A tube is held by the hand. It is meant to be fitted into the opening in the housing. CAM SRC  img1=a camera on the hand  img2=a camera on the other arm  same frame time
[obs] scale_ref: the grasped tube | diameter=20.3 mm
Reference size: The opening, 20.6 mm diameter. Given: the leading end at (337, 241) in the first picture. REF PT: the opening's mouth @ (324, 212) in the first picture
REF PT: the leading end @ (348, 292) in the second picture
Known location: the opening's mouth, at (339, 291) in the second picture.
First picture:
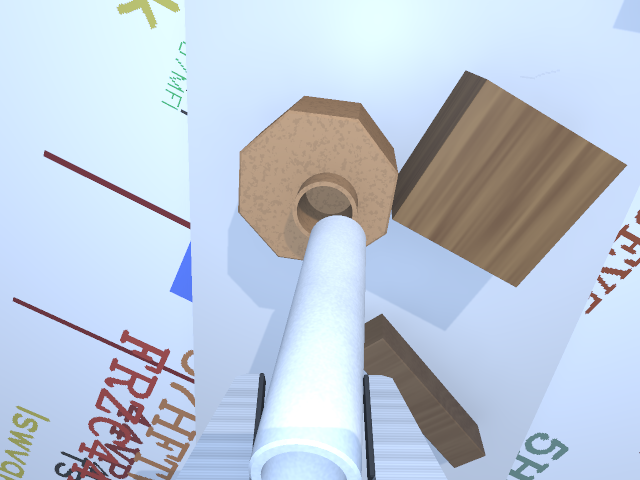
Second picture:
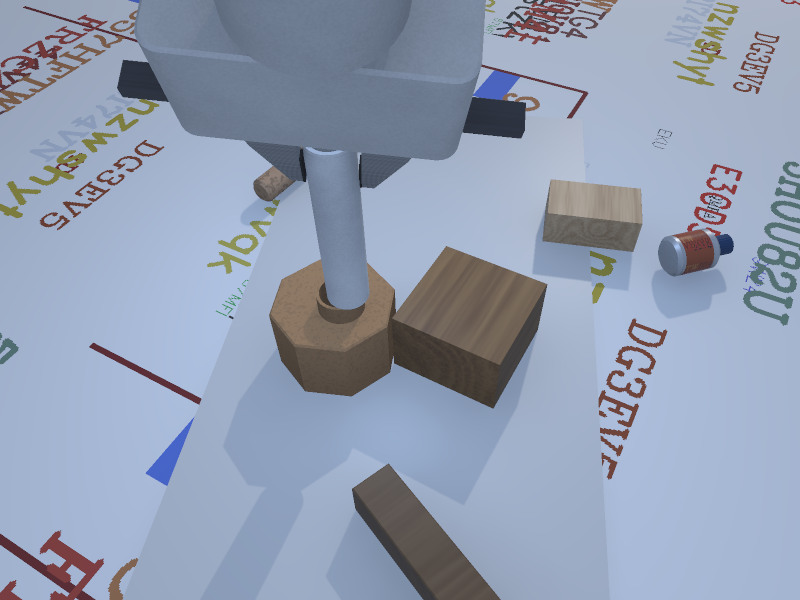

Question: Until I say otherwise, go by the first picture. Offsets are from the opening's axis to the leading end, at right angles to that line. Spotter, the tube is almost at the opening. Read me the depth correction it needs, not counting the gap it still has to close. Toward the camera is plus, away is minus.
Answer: +6.5 mm
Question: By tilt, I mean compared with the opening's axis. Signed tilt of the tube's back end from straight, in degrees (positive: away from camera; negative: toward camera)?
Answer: +2°
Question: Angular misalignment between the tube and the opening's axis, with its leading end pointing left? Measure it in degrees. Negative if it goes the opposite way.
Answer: +1
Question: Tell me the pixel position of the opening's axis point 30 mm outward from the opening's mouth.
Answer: (314, 249)
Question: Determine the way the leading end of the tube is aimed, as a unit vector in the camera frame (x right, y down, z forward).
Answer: [0.10, -0.47, 0.88]
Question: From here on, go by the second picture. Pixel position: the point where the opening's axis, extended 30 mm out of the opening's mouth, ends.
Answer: (333, 247)
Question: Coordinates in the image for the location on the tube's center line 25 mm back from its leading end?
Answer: (343, 257)
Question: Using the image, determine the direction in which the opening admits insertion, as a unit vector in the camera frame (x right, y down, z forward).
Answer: [0.02, 0.65, 0.76]
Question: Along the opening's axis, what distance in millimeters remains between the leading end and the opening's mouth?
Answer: 7.6 mm
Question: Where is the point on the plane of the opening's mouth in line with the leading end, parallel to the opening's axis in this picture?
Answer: (349, 303)
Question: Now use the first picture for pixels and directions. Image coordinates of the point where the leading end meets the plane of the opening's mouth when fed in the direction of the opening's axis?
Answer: (339, 232)
